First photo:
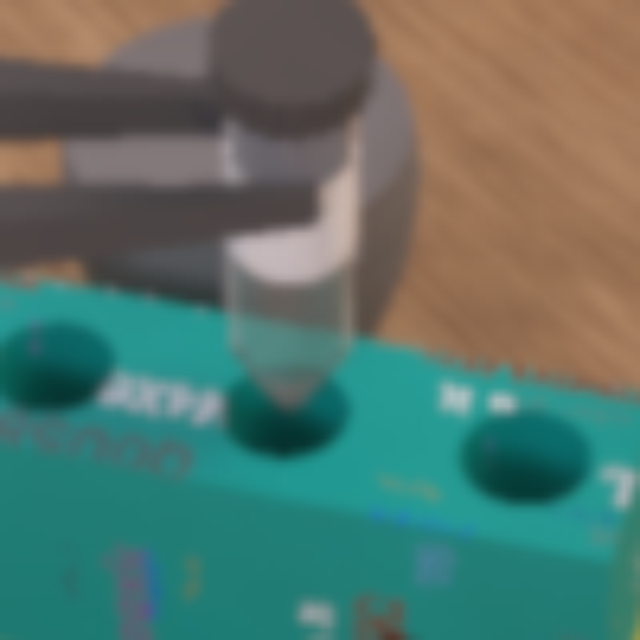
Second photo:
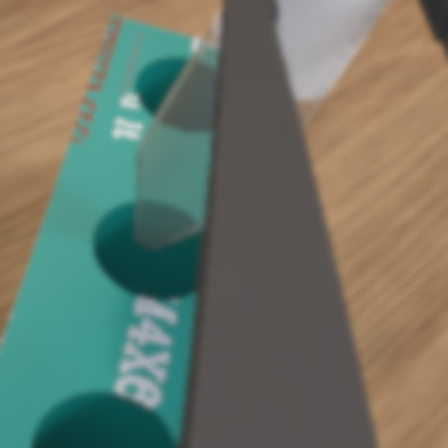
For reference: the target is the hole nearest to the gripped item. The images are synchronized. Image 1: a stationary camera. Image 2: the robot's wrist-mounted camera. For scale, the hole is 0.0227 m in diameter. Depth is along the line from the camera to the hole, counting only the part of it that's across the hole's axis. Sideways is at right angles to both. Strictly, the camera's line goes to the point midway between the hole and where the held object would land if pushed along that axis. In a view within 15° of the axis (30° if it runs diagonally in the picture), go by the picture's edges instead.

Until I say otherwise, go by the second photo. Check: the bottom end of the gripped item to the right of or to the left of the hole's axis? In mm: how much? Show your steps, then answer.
Tip at (148, 236), hole at (154, 249)
Gap along the axis ≈ 2.5 mm
Pushed straight in, it lands at (145, 244)
Its miss has a component of 10.2 px left
Scale that way ≈ 5.57 px/mm
Offset = 10.2 / 5.57 = 1.8 mm
So: 1.8 mm left
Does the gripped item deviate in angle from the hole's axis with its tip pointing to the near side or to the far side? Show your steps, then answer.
Tip at (148, 236)
50 mm back along its center line: (283, 36)
If it were straight, that would be at (227, 33)
The difference has a component of 20.8 px to the far side
At about 4.22 px/mm, that's 20.8 / 4.22 = 4.9 mm
Its tail end leans asin(4.9 / 50) = 6° that way, so its tip points to the near side
So: near side
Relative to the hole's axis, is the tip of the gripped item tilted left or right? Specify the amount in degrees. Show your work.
Tip at (148, 236)
50 mm back along its center line: (283, 36)
If it were straight, that would be at (227, 33)
The difference has a component of 53.6 px right
At about 6.78 px/mm, that's 53.6 / 6.78 = 7.9 mm
Its tail end leans asin(7.9 / 50) = 9° that way, so its tip points left
So: 9° left
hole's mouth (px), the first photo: (284, 411)
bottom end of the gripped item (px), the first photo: (290, 394)
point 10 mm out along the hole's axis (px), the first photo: (283, 369)
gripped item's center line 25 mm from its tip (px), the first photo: (290, 309)
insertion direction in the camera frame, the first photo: [0.03, 0.79, 0.61]
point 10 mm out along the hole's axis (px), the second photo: (168, 216)
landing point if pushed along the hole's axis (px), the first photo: (290, 404)
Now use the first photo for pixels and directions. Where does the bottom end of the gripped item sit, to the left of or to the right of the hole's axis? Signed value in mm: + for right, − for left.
1.0
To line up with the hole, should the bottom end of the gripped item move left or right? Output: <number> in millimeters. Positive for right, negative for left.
-1.0
